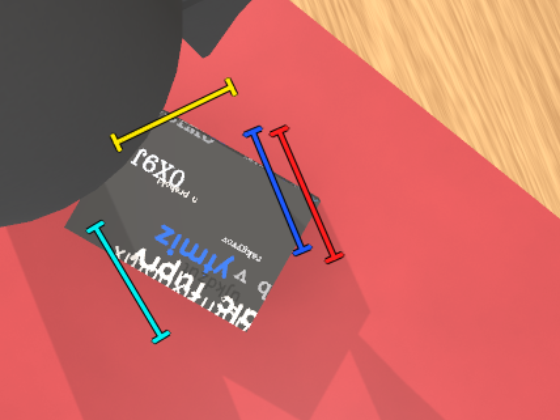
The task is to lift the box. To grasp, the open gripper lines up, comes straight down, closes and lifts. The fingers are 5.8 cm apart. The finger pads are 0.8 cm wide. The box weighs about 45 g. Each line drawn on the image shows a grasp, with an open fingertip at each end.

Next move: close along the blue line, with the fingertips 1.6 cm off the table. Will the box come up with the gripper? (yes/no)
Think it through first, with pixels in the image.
Open fingertips: [252, 131] and [302, 250]
Way in: clear.
The fingers overlap it by 1.9 cm from their tips.
They meet a corner or a slope.
That's too steep for friction to hold.
Answer: no
